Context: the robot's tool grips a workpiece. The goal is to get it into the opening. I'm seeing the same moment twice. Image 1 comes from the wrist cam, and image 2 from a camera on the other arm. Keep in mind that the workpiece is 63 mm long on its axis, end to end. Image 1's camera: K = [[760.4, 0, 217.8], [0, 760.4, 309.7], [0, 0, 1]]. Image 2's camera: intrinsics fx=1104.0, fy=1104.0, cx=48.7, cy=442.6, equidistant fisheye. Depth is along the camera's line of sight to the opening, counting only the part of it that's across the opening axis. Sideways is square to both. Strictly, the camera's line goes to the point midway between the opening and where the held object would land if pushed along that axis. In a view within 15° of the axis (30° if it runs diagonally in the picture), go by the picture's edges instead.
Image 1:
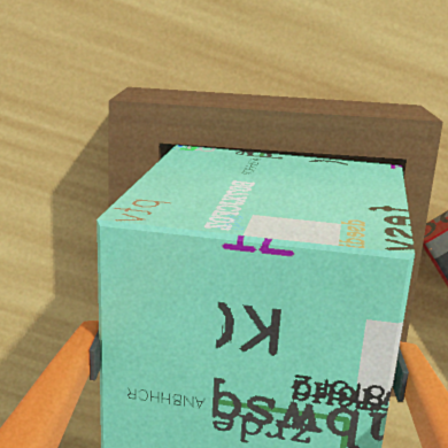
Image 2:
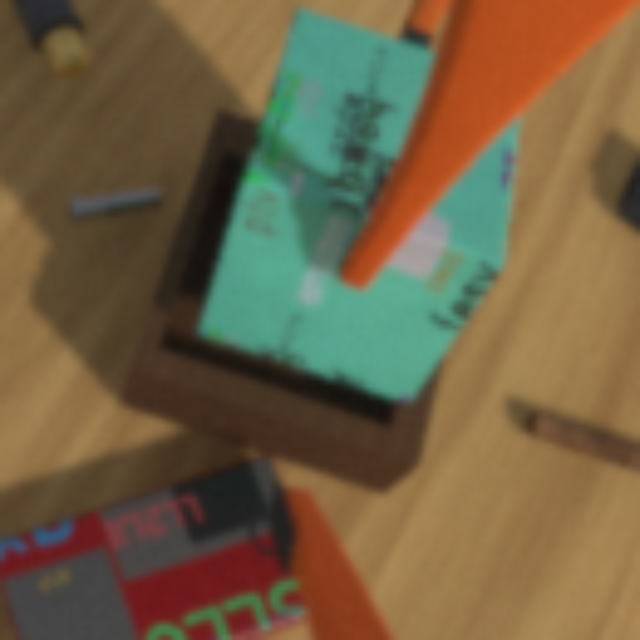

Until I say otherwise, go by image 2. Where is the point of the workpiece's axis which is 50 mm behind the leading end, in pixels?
(380, 161)

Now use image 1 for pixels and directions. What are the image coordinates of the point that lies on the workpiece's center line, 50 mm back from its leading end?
(250, 346)

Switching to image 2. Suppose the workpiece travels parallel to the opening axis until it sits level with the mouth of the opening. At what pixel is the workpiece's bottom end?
(320, 291)

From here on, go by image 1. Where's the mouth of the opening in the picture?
(272, 267)

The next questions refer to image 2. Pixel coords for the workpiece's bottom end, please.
(326, 281)

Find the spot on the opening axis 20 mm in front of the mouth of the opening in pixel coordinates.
(324, 248)

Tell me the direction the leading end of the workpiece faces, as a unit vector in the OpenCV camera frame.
[-0.03, 0.41, 0.91]

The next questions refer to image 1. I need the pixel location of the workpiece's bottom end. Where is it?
(277, 259)

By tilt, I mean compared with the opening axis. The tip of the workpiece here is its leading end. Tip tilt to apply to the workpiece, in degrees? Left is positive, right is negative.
+7°

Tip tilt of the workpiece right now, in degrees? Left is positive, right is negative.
-7°

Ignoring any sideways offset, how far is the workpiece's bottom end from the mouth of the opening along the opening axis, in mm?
5.9 mm

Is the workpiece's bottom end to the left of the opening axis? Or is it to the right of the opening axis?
right

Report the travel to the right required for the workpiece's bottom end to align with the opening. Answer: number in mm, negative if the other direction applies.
-1.5

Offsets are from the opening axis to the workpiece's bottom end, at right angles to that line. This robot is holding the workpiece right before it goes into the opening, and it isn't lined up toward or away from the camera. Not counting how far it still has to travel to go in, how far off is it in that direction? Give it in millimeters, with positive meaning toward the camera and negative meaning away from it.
+4.2 mm

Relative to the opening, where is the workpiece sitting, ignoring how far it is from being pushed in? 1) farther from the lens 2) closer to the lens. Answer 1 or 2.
2

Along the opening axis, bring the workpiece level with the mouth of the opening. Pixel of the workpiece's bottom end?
(277, 252)

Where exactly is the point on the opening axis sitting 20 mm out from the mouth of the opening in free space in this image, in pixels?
(272, 295)

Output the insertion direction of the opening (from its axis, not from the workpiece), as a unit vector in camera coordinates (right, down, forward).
[0.06, -0.39, 0.92]

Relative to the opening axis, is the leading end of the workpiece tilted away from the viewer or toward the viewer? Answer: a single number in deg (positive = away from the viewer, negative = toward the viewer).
-1

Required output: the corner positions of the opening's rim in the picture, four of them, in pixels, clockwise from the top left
(158, 143), (406, 159), (373, 379), (153, 363)

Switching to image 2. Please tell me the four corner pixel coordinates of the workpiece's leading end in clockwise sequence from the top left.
(251, 174), (436, 235), (405, 400), (201, 333)

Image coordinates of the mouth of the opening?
(305, 282)
